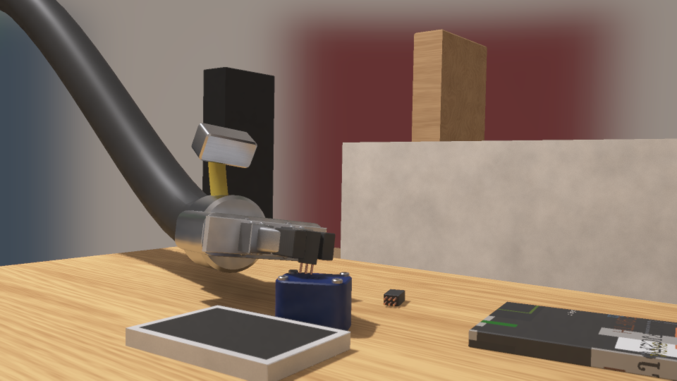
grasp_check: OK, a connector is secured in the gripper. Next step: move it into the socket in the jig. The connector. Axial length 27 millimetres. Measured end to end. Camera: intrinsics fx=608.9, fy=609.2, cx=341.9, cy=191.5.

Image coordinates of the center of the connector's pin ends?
(305, 273)

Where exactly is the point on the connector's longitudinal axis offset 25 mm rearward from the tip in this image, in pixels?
(311, 234)

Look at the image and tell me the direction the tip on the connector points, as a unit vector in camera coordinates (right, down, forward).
[-0.14, 0.98, -0.11]

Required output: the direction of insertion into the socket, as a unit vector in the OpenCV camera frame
[-0.02, 1.00, 0.04]

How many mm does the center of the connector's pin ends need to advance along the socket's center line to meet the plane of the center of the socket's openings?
1.0 mm

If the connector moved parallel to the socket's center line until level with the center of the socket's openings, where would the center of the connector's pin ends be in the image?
(305, 275)

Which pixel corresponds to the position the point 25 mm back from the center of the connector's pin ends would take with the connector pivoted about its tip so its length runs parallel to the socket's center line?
(306, 234)

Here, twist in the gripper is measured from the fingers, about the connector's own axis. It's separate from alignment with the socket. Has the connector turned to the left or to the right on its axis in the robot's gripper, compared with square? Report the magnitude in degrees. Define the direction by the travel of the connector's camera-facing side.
Unclear from this view: probably between 58° left and 22° left. I'd look again from closer, or from another side.

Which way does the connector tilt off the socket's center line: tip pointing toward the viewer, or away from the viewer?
toward

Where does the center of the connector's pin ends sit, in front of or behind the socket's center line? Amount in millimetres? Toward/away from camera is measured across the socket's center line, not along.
Hard to tell from this view: probably between 3.0 mm in front and 12.0 mm behind. I'd look again from closer, or from another side.

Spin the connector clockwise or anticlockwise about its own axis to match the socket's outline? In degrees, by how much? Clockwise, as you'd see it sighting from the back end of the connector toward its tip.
Hard to tell from this view: probably between 33° clockwise and 2° anticlockwise. A closer look or another angle would help.

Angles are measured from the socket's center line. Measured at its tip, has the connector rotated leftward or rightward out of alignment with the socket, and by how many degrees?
Leftward, 7°

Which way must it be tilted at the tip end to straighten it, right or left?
right
